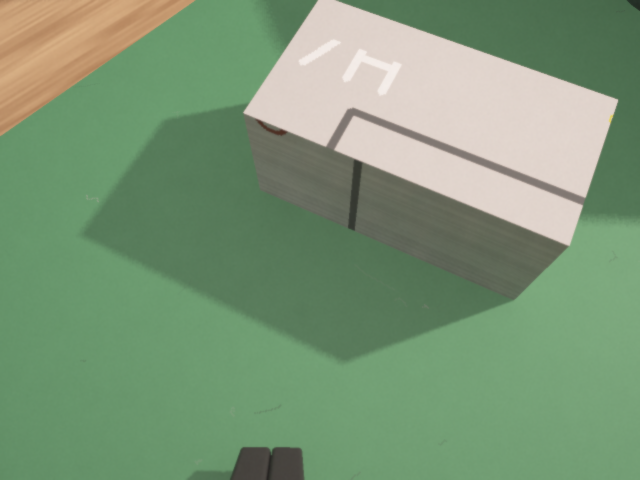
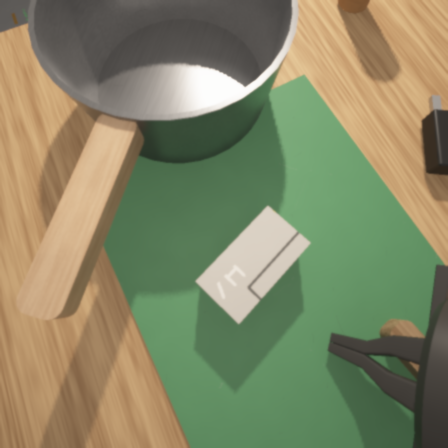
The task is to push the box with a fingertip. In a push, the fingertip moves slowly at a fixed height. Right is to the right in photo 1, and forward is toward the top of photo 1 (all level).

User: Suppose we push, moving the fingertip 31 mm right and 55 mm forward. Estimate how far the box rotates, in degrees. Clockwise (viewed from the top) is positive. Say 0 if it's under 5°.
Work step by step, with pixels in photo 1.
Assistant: The push goes from (271, 467) to (417, 205).
In photo 1, it goes mostly up.
The center of mass is at (418, 150). Projected to the push's height, it's at (412, 174).
The push's line passes right of the center of mass.
Pushing up, right of the center of mass, turns it counterclockwise.
Answer: -18
